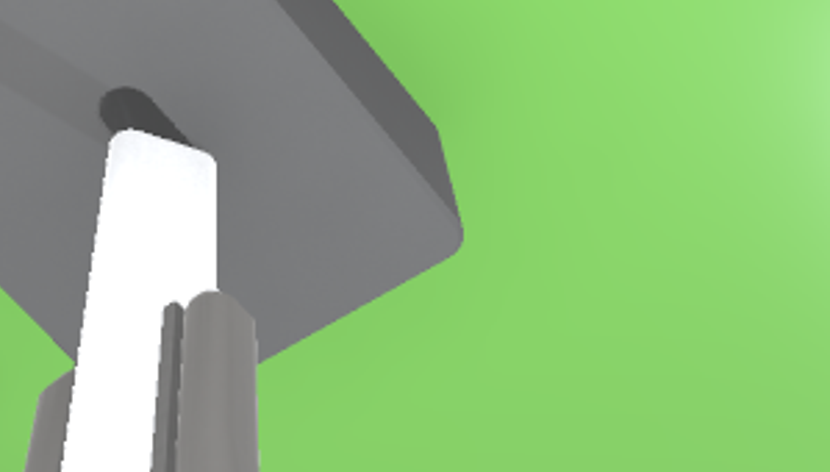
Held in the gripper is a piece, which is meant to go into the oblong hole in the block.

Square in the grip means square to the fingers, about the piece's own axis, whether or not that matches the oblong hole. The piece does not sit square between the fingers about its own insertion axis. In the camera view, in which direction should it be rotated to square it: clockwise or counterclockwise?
Clockwise
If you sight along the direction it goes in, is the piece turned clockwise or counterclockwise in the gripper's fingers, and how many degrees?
Counterclockwise, 31 degrees
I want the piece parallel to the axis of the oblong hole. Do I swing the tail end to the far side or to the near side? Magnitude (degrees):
Near side, 1 degree
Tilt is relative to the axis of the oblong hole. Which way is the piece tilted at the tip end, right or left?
Left
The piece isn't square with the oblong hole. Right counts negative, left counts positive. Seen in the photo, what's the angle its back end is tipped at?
-3°
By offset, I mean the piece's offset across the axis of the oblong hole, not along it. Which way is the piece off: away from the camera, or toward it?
away
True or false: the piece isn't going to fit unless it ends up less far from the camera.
True
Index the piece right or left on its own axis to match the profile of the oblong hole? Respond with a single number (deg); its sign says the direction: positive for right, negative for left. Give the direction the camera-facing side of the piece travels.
31
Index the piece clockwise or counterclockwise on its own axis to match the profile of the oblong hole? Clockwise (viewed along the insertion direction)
Clockwise
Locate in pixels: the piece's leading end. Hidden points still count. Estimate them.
(163,154)
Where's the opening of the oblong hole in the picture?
(148,136)
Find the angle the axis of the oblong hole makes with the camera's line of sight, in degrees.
35 degrees
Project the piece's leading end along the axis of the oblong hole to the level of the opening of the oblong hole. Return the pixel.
(163,152)
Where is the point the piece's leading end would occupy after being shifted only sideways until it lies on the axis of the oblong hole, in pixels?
(147,139)
